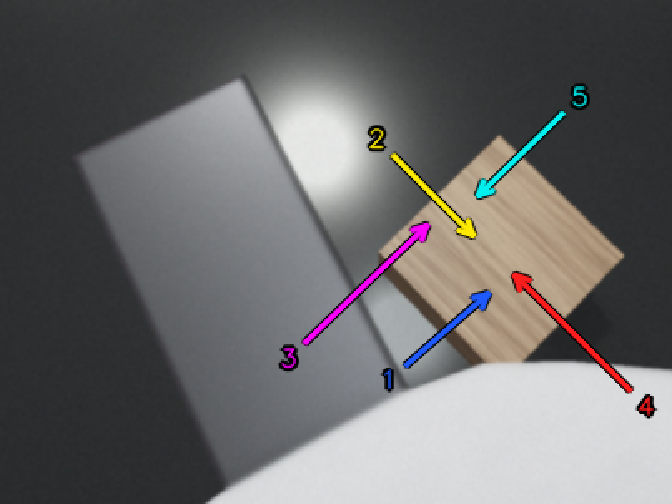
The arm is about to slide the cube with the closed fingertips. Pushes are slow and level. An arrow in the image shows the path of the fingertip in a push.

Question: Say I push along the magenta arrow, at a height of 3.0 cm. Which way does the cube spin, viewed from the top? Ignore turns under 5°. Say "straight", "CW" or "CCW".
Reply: CW
